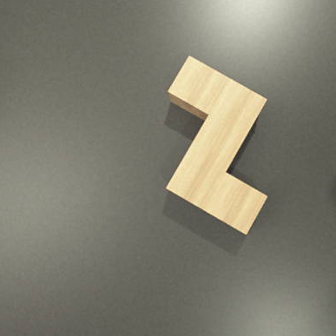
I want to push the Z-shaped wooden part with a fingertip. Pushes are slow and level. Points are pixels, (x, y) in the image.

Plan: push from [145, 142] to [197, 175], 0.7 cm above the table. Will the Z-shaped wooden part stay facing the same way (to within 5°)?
No
